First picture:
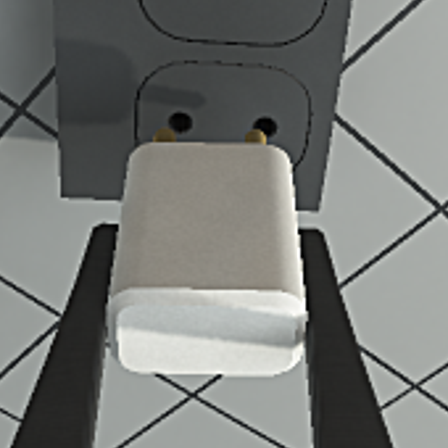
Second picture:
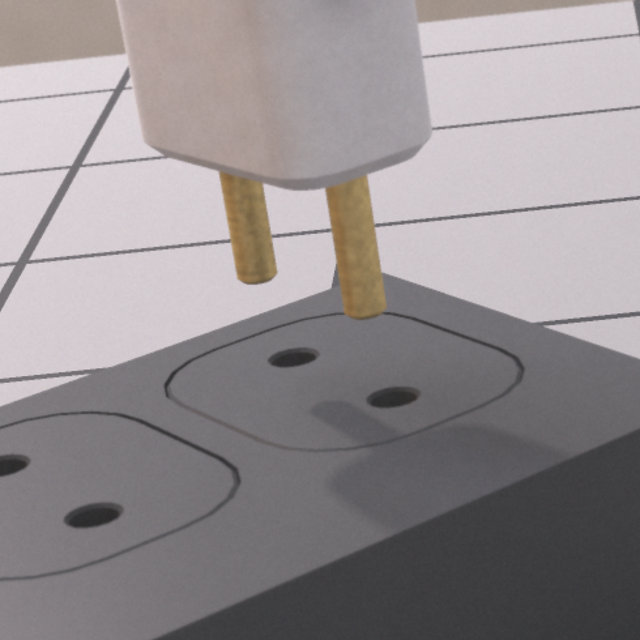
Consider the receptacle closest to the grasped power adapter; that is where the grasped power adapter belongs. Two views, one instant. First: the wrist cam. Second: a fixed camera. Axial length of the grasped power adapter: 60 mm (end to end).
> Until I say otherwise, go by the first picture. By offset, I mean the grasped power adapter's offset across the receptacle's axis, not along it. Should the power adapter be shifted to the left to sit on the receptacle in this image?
No
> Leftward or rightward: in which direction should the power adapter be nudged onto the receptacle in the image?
Rightward
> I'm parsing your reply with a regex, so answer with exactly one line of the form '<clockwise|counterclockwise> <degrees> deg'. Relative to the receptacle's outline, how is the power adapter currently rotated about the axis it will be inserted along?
counterclockwise 2.5 deg
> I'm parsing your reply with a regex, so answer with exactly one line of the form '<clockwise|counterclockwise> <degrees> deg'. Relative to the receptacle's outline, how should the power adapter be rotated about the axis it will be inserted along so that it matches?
clockwise 2.5 deg
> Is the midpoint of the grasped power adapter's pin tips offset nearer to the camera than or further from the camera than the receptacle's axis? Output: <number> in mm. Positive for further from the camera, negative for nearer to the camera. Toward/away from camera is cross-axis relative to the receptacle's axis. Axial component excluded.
-4
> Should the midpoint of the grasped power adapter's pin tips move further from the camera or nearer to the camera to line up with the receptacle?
further
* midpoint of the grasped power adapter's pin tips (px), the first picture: (210, 136)
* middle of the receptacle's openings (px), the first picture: (222, 125)
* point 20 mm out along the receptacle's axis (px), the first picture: (222, 176)
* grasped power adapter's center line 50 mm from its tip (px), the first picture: (206, 298)
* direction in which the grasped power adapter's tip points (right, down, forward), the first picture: [0.02, -0.61, 0.80]
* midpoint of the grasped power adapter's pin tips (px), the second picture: (310, 296)
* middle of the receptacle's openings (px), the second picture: (342, 376)
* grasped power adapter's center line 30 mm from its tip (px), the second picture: (265, 12)
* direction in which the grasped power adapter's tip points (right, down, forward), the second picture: [0.10, 0.90, 0.42]
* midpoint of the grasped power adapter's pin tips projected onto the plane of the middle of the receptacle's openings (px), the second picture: (326, 394)
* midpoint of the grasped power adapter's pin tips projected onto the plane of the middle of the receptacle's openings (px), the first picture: (210, 109)
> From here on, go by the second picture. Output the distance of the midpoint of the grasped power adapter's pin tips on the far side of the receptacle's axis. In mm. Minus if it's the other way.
-5
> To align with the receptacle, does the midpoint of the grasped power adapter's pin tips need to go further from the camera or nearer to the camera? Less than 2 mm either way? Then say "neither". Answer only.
further
